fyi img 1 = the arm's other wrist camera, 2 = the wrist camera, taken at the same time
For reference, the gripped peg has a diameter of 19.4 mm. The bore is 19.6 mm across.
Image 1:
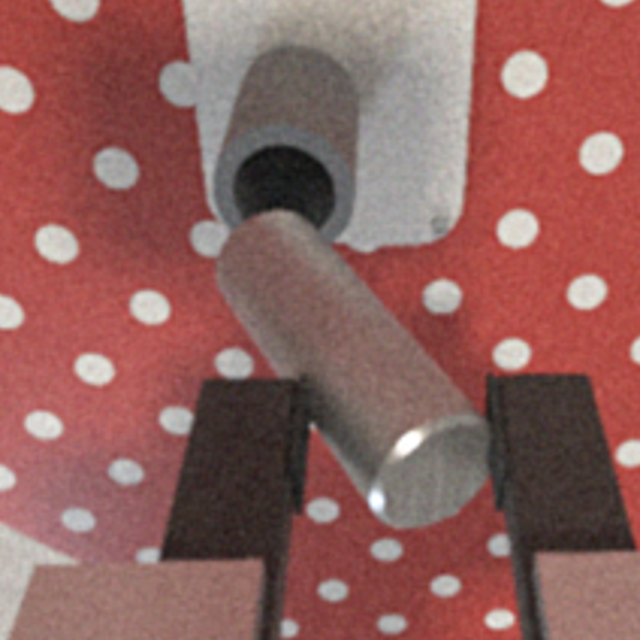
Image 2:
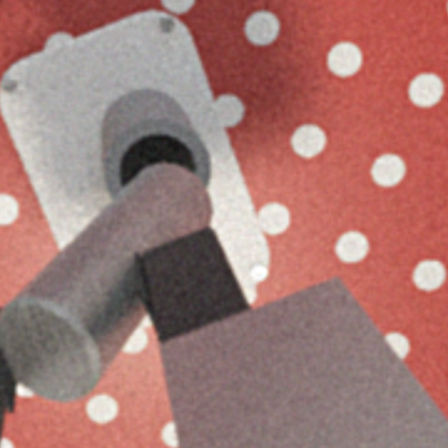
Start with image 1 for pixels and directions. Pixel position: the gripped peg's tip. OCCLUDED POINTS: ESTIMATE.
(267, 261)

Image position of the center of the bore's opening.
(284, 194)

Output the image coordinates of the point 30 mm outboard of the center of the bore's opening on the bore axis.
(270, 276)

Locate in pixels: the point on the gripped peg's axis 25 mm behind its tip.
(331, 341)

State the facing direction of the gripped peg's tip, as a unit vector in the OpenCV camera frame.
[-0.50, -0.61, 0.62]

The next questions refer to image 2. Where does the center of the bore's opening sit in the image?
(157, 171)

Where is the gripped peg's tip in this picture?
(172, 202)

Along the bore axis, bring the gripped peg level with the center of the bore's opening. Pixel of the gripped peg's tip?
(161, 170)

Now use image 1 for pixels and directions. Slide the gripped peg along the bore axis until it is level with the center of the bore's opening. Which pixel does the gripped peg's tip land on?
(279, 193)

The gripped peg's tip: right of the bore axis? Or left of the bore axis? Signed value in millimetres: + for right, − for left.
-0.9

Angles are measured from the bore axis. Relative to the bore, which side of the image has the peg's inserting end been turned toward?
Left
